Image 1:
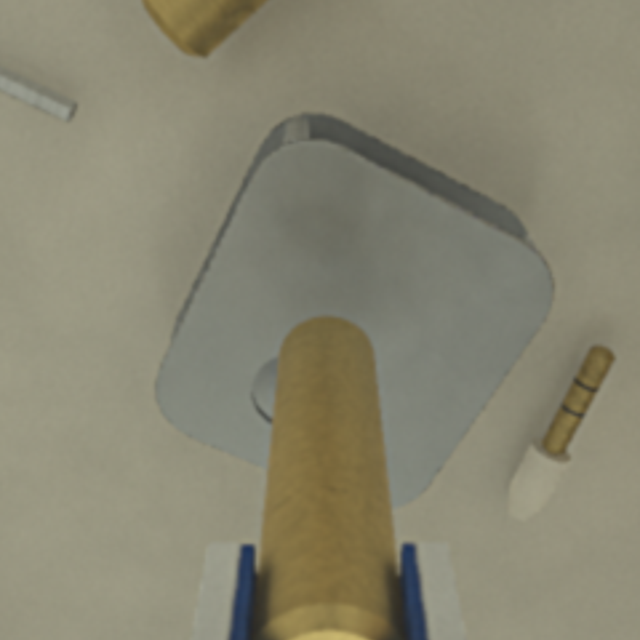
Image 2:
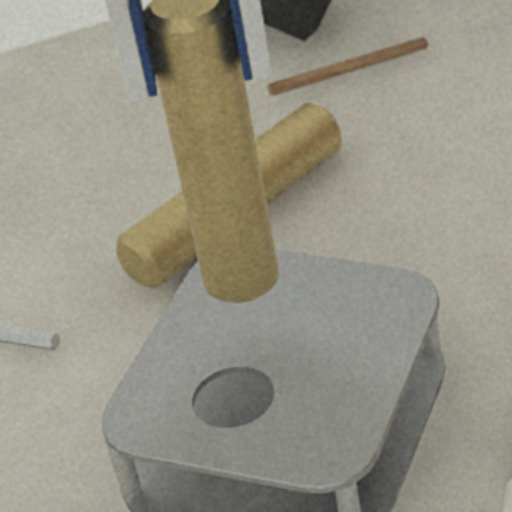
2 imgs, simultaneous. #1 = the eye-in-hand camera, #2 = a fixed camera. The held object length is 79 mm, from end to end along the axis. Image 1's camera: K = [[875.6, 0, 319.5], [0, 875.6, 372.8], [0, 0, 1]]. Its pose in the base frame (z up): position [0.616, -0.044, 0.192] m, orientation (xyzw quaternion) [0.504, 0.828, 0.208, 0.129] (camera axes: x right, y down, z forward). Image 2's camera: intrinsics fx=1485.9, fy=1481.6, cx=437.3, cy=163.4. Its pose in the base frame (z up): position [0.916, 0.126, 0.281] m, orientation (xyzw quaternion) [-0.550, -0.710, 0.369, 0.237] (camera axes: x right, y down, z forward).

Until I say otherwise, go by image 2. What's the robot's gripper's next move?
Move the held object 7.7 mm to the left and 18.3 mm toward the viewer. Then push it straight in.
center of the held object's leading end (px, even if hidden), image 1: (326, 354)
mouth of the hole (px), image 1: (296, 392)
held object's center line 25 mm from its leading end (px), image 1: (327, 423)
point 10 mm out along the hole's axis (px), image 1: (294, 416)
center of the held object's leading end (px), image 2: (242, 282)
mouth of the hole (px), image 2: (233, 396)
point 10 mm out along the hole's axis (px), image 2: (226, 367)
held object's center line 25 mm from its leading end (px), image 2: (226, 202)
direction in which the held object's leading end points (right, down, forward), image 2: [0.07, 0.79, 0.62]
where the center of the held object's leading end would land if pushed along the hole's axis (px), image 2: (253, 337)
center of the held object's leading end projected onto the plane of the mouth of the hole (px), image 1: (326, 315)
